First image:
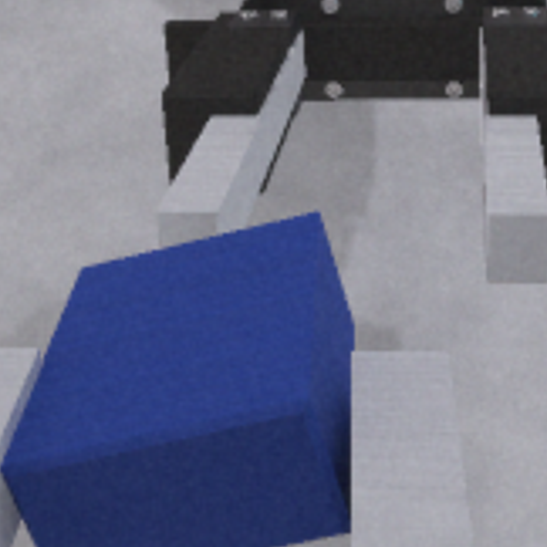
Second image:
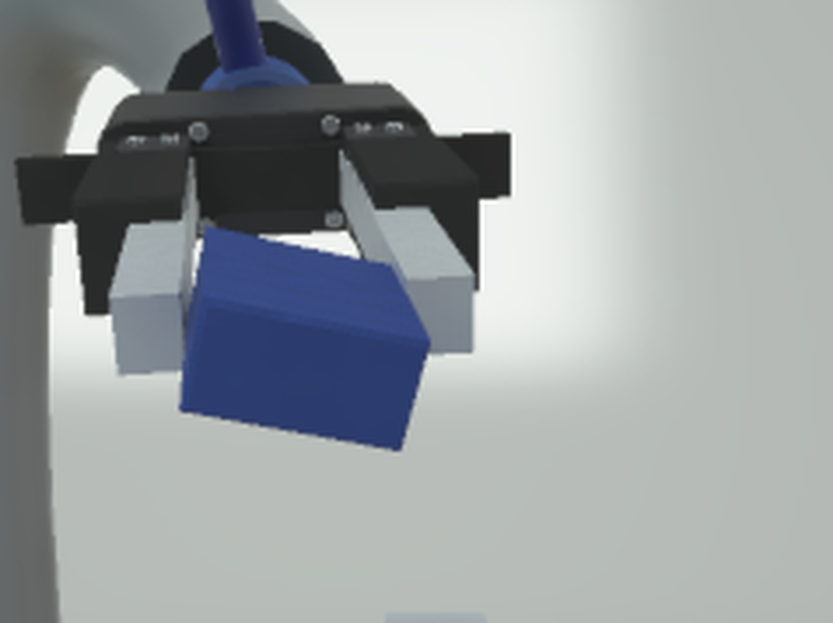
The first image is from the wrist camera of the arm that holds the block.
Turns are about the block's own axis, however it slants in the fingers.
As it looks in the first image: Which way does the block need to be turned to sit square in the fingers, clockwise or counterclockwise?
Clockwise
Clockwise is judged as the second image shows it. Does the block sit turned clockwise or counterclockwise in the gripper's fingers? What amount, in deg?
15° clockwise
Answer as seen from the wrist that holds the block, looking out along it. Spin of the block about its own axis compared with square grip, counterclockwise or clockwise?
Counterclockwise
